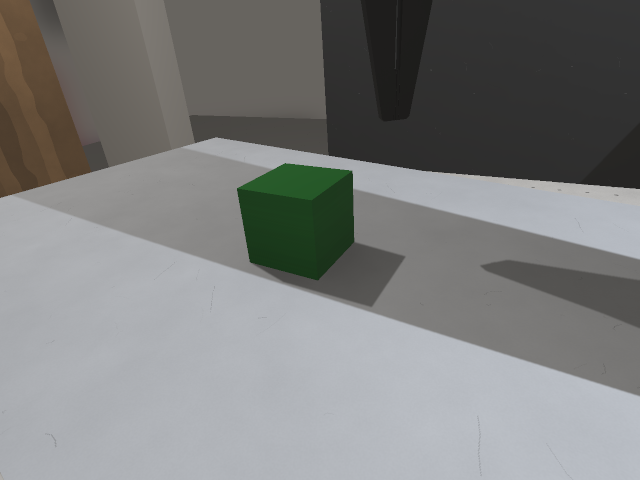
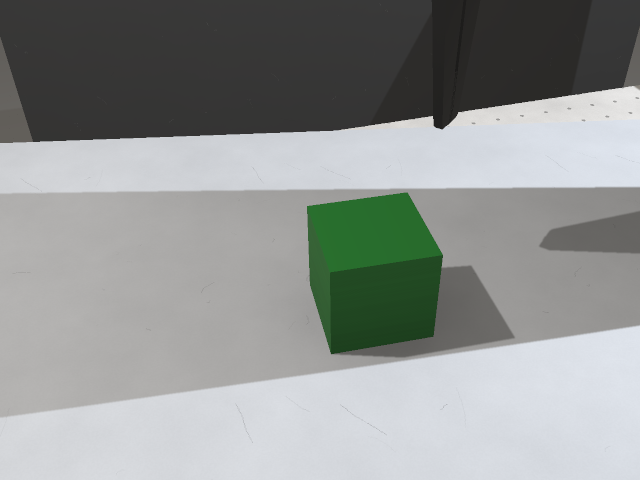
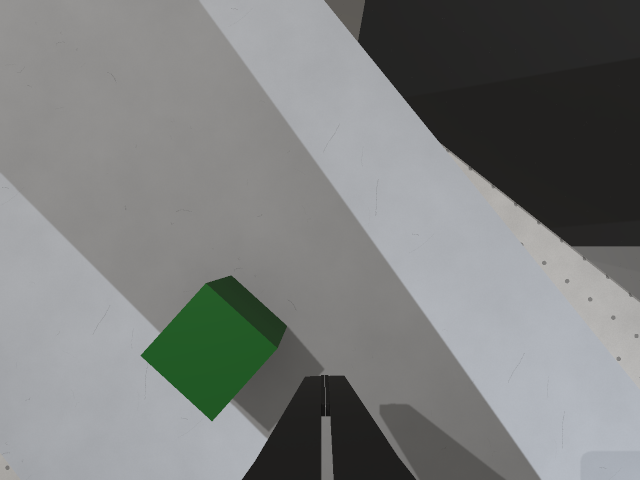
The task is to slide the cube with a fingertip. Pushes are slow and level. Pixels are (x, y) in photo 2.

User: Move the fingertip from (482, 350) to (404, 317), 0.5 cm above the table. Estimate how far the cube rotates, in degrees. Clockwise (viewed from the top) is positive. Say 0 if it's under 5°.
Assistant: 0
